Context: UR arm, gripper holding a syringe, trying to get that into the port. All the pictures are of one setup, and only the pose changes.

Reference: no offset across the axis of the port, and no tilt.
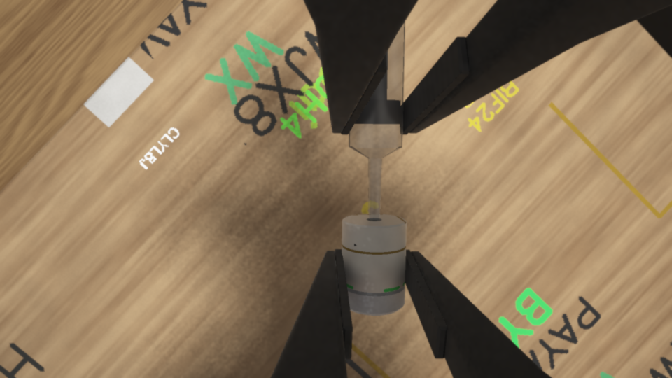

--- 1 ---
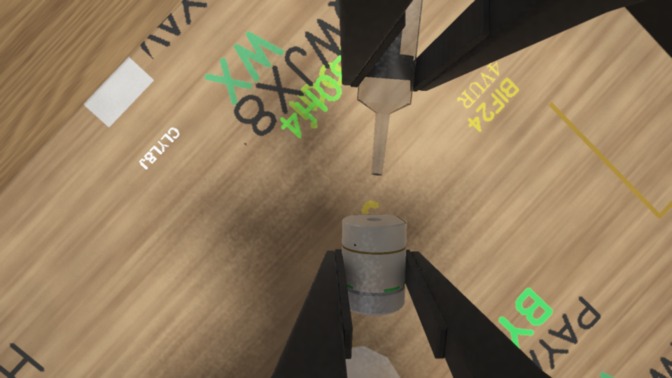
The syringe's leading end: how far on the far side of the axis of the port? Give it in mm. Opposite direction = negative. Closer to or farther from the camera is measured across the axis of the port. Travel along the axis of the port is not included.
2.4
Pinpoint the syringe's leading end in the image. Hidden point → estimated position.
(376, 174)
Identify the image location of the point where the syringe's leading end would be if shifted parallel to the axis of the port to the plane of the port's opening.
(376, 217)
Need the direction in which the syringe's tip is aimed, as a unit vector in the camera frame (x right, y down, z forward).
[-0.07, 0.97, 0.25]

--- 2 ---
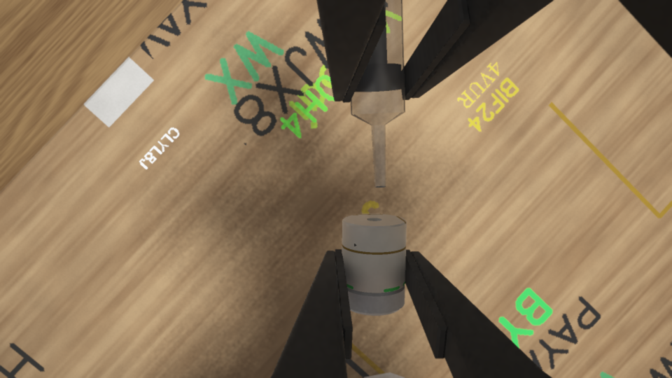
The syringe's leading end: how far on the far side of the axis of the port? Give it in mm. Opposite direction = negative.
0.4
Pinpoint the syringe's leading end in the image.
(380, 186)
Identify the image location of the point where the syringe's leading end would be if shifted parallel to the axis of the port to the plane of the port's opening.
(379, 219)
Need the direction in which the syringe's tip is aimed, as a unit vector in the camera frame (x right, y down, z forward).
[0.05, 0.99, 0.15]

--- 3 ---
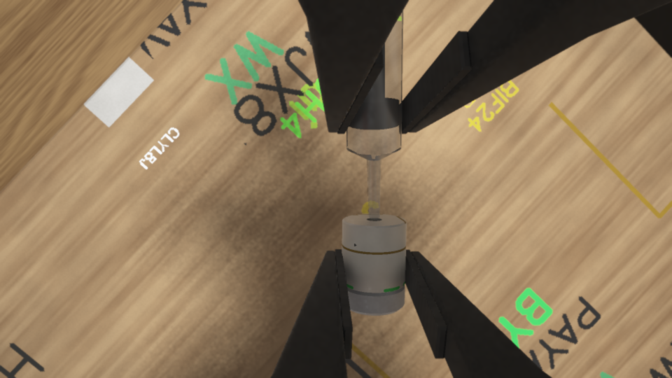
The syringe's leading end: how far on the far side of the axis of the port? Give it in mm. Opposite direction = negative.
1.0
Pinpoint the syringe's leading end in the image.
(374, 217)
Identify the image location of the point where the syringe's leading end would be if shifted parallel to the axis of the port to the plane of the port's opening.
(374, 218)
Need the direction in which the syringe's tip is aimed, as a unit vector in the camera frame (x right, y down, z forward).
[0.03, 0.94, 0.33]

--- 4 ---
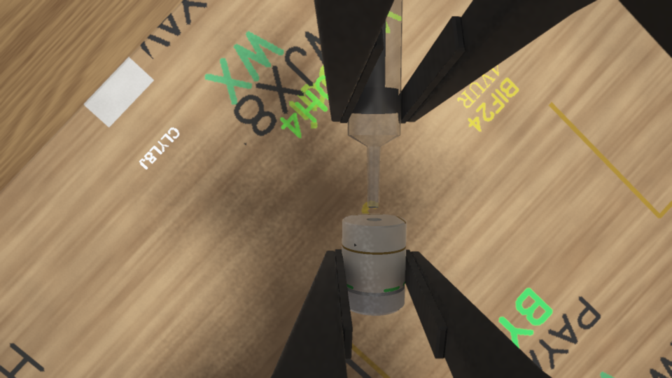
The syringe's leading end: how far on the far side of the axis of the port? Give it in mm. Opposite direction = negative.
1.2
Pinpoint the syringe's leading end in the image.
(373, 207)
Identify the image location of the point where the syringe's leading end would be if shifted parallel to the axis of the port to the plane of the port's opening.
(373, 218)
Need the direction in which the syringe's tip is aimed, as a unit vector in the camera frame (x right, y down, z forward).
[0.00, 0.99, 0.10]

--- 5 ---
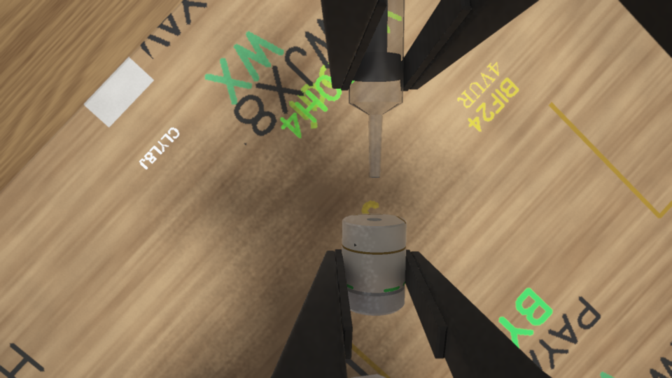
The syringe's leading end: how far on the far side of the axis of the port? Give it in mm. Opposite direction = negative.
-0.1
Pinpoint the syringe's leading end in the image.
(374, 177)
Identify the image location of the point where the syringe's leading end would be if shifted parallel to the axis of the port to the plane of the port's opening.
(374, 219)
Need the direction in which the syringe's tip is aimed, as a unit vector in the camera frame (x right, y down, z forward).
[0.00, 0.99, 0.14]

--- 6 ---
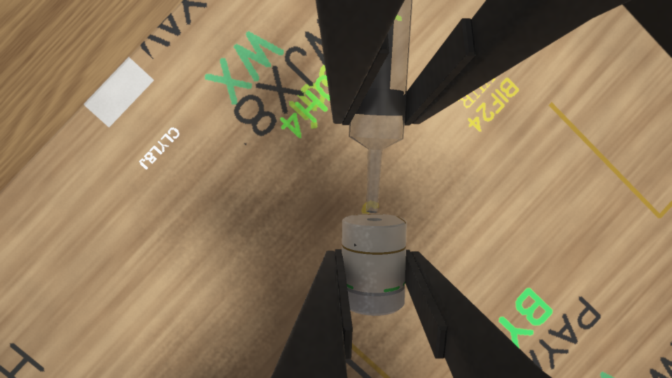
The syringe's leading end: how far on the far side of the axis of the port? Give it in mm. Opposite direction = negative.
-2.6
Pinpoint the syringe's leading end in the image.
(371, 211)
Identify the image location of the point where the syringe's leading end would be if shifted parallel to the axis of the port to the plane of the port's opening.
(371, 221)
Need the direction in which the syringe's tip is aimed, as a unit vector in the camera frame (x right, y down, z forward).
[-0.05, 0.99, 0.13]
